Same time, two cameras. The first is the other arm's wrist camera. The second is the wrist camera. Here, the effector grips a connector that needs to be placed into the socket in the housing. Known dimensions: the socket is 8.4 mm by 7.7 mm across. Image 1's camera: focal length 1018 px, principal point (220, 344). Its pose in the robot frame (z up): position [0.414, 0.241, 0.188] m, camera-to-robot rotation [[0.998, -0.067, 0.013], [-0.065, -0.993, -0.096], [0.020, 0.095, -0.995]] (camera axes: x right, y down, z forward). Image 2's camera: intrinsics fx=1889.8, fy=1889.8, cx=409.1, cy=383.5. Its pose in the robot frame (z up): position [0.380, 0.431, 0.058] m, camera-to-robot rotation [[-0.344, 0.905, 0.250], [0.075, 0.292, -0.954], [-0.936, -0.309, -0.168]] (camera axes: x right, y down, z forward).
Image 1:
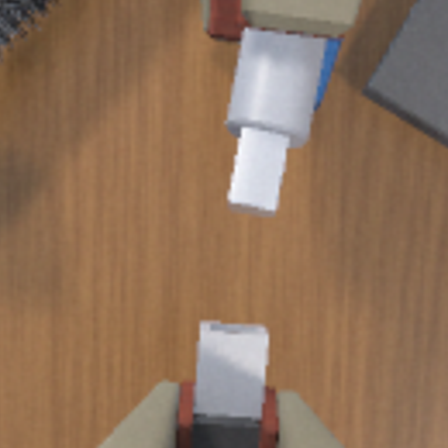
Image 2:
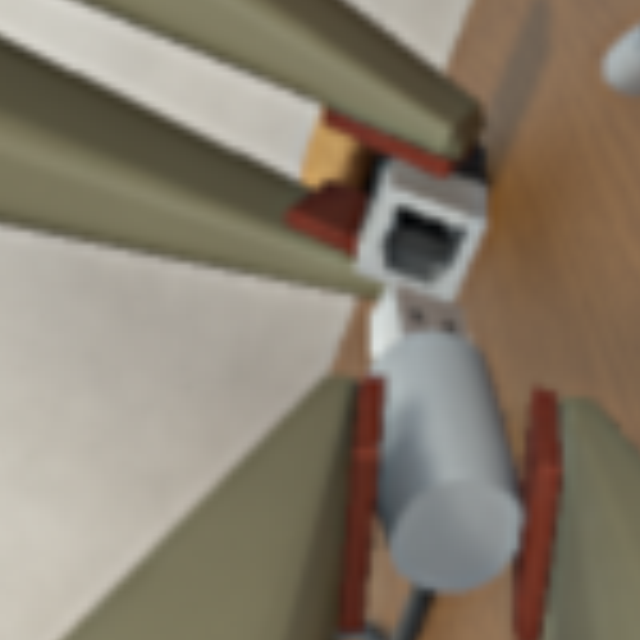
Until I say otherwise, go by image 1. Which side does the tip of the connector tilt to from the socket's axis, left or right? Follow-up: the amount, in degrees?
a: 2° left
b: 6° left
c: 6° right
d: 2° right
b
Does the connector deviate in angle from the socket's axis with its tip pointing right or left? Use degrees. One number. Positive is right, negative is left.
-6
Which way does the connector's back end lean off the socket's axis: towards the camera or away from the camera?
away
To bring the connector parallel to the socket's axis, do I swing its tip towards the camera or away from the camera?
away
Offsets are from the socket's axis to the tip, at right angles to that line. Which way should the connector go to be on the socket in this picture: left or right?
left
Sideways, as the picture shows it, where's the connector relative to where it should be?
Too far right
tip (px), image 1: (251, 210)
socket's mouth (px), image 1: (233, 328)
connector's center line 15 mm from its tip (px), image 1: (269, 117)
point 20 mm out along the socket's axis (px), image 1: (244, 202)
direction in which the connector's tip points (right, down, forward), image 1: [-0.19, 0.98, -0.05]
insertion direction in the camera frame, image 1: [-0.08, 0.99, 0.15]
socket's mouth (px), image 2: (420, 247)
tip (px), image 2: (410, 321)
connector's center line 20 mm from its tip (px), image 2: (434, 433)
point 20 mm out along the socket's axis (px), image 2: (414, 313)
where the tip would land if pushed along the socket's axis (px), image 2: (416, 257)
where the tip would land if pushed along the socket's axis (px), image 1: (241, 329)
